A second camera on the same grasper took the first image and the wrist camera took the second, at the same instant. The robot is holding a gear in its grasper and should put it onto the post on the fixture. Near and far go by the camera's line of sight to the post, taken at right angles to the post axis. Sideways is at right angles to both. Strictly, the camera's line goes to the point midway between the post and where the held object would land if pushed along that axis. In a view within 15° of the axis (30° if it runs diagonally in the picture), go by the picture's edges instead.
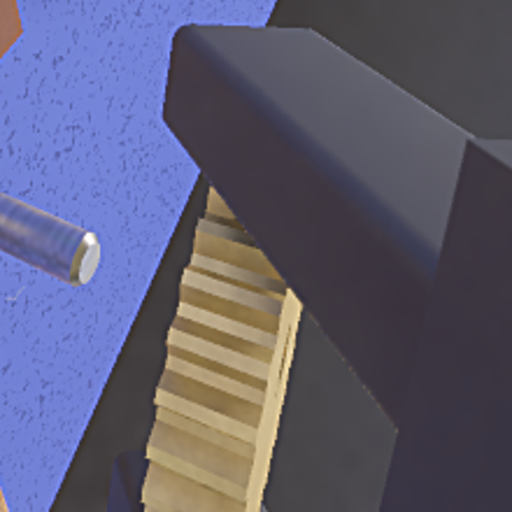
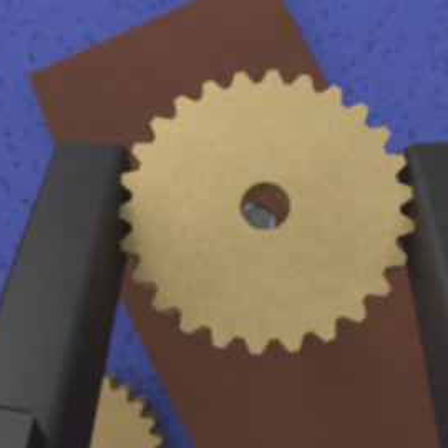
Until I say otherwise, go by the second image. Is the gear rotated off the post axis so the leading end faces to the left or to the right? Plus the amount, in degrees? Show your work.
Leading end at (266, 217)
10 mm back along its center line: (265, 202)
If it were straight, that would be at (266, 213)
The difference has a component of 1.2 px to the left
At about 7.46 px/mm, that's 1.2 / 7.46 = 0.2 mm
Its rear end leans asin(0.2 / 10) = 1° that way, so its leading end points to the right
Answer: right, 1°
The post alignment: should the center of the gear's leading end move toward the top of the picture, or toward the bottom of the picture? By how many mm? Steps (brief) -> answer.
Leading end at (266, 217), post at (255, 221)
Gap along the axis ≈ 13.0 mm
Pushed straight on, it lands at (266, 221)
Its miss has a component of 0.2 px toward the bottom of the picture
Scale that way ≈ 5.88 px/mm
Offset = 0.2 / 5.88 = 0.0 mm
Answer: 0.0 mm
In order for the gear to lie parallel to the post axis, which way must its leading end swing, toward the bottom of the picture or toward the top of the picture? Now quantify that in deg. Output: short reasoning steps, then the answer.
Leading end at (266, 217)
10 mm back along its center line: (265, 202)
If it were straight, that would be at (266, 213)
The difference has a component of 11.0 px toward the top of the picture
At about 7.26 px/mm, that's 11.0 / 7.26 = 1.5 mm
Its rear end leans asin(1.5 / 10) = 9° that way, so its leading end points toward the bottom of the picture
Answer: up, 9°
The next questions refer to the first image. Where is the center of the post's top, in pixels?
(90, 262)
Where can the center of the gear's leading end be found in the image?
(201, 330)
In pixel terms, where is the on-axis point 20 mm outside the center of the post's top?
(273, 348)
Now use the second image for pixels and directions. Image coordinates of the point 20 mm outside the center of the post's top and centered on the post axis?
(253, 214)
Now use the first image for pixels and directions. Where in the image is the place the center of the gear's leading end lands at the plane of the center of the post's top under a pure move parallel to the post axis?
(88, 276)
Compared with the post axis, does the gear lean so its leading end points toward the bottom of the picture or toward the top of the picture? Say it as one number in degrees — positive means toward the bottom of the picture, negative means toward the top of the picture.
+6
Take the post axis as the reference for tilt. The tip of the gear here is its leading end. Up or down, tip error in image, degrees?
Down 6°
